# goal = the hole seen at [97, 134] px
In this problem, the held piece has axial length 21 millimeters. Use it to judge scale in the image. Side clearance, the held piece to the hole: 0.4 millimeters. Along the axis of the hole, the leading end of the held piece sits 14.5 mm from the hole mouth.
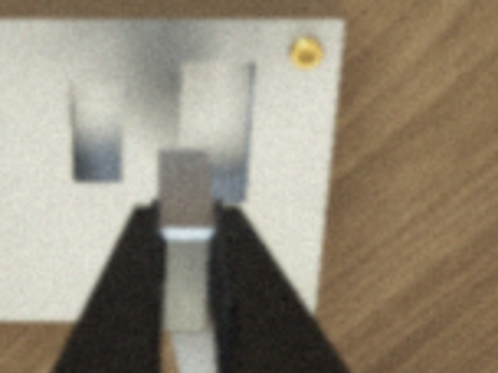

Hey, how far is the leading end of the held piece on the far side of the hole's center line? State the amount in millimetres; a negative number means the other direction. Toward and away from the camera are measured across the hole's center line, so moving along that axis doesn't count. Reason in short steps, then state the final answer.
Leading end at [181, 196], hole at [97, 134]
Gap along the axis ≈ 14.5 mm
Pushed straight in, it lands at [178, 144]
Its miss has a component of 10.1 px away from the camera
Scale that way ≈ 5.19 px/mm
Offset = 10.1 / 5.19 = 1.9 mm
=> 1.9
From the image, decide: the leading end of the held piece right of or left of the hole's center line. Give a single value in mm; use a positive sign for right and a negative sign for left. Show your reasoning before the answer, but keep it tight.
Leading end at [181, 196], hole at [97, 134]
Gap along the axis ≈ 14.5 mm
Pushed straight in, it lands at [178, 144]
Its miss has a component of 81.3 px right
Scale that way ≈ 6.21 px/mm
Offset = 81.3 / 6.21 = 13.1 mm
=> 13.1
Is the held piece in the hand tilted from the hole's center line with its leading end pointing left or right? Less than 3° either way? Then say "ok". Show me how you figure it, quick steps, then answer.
Leading end at [181, 196]
20 mm back along its center line: [185, 280]
If it were straight, that would be at [185, 280]
The difference has a component of 0.0 px left
At about 7.2 px/mm, that's 0.0 / 7.2 = 0.0 mm
Its rear end leans asin(0.0 / 20) = 0° that way
=> ok
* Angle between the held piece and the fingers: 0°
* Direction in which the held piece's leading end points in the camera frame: [0.00, -0.55, 0.84]
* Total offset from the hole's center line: 13.2 mm
